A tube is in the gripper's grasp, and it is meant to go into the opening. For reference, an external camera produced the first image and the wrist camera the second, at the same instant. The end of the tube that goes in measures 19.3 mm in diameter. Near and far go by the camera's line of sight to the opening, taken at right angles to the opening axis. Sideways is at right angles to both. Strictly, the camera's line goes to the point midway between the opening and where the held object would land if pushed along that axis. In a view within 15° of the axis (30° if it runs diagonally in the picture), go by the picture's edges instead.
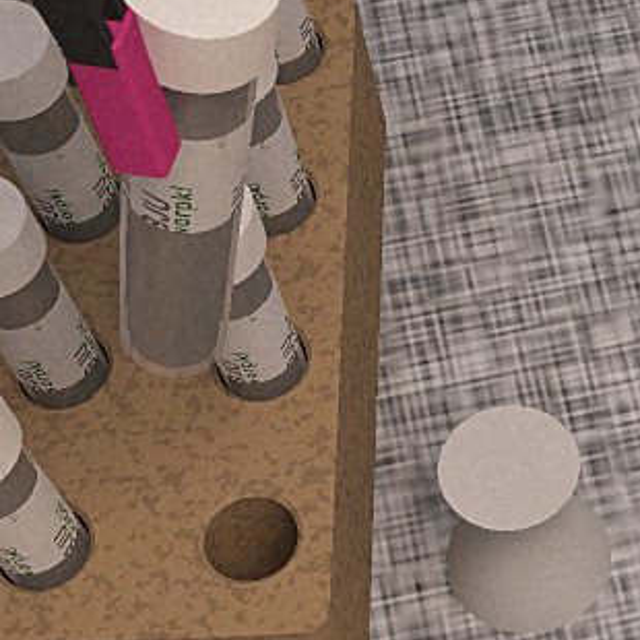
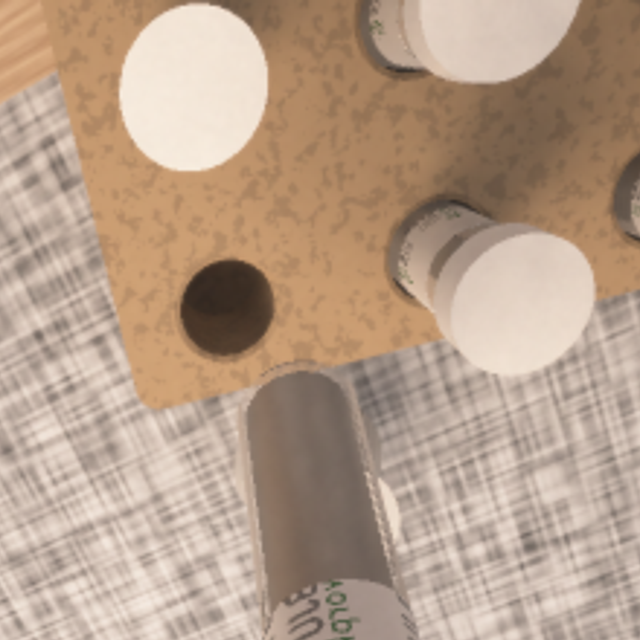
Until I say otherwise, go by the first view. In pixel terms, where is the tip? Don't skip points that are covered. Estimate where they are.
[173, 333]
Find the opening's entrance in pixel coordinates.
[249, 535]
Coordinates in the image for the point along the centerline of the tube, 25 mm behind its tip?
[177, 266]
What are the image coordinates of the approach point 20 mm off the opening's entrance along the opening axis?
[227, 495]
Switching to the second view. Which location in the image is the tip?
[295, 409]
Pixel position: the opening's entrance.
[227, 309]
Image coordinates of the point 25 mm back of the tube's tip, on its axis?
[313, 504]
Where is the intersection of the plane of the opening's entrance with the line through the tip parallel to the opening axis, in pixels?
[256, 314]
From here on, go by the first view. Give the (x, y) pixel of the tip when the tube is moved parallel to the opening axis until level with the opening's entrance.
[263, 511]
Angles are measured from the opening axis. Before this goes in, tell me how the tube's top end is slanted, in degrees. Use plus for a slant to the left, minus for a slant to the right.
-14°
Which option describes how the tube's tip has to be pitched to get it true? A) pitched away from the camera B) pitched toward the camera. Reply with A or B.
B
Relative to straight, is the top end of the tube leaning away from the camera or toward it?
It leans 11 degrees toward the camera.
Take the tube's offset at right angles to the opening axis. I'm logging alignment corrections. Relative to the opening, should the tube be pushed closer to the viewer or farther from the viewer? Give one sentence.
It should be pushed closer to the viewer.
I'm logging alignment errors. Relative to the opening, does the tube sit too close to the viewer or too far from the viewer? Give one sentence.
It sits too far from the viewer.
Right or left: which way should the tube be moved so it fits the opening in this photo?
left
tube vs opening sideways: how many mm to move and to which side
5 mm, left
